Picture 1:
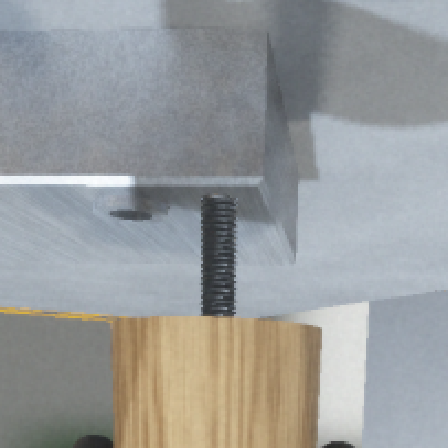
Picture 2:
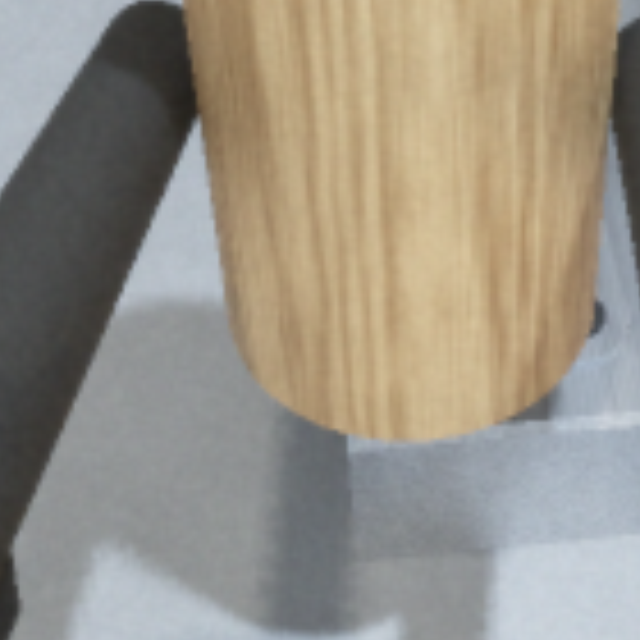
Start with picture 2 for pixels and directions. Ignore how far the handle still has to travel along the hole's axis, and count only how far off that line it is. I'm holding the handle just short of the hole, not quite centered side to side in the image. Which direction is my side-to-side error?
Leftward.
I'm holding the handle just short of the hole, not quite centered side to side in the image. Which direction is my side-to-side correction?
Rightward.
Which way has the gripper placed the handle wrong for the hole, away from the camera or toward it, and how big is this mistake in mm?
Toward the camera, 14.3 mm.
